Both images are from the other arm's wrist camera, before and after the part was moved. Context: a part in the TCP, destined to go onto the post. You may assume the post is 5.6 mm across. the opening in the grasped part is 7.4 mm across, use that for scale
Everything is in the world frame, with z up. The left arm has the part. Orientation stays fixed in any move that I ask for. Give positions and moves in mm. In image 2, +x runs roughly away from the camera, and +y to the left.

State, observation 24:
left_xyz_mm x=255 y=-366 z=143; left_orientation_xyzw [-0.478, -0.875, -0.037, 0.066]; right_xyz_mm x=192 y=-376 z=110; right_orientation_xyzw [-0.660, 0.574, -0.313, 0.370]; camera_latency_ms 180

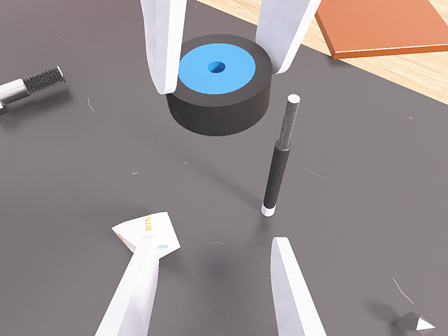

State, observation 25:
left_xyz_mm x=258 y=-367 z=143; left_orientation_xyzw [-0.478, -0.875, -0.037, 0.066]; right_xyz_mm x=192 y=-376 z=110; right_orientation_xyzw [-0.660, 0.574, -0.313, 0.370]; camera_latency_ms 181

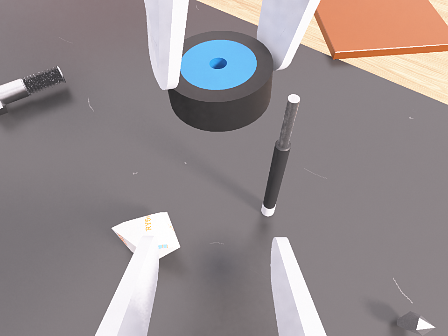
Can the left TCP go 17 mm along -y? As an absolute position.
x=258 y=-384 z=143

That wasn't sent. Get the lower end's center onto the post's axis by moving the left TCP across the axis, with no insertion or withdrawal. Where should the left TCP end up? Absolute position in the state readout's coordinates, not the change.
x=263 y=-400 z=143

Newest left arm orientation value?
[-0.478, -0.875, -0.037, 0.066]

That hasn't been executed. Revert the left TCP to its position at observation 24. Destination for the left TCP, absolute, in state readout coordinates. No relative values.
x=255 y=-366 z=143
